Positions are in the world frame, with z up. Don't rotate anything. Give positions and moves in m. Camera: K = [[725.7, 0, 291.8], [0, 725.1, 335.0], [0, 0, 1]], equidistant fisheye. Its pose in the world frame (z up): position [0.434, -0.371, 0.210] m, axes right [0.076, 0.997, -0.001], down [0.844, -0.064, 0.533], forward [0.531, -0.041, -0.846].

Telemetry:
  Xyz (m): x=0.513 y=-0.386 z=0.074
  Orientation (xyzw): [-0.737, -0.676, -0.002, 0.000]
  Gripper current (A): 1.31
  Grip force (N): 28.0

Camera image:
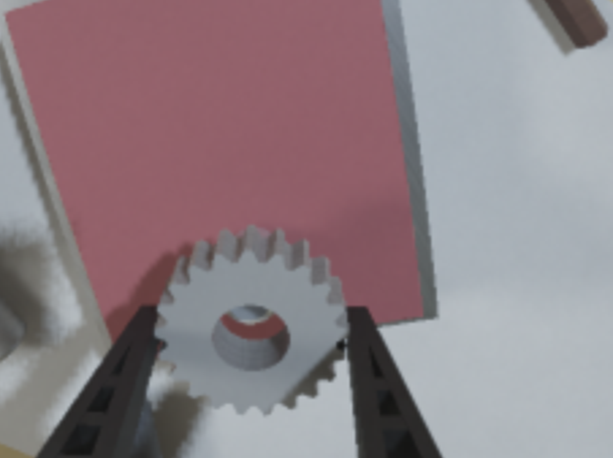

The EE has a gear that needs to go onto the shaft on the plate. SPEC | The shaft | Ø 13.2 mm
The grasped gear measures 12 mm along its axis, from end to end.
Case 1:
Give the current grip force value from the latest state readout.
28.0 N
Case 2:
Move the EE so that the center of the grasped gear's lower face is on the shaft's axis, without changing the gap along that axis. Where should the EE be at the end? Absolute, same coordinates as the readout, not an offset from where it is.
x=0.512 y=-0.387 z=0.074
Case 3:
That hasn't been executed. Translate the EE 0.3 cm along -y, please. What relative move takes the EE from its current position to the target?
x=0.000 y=-0.003 z=0.000
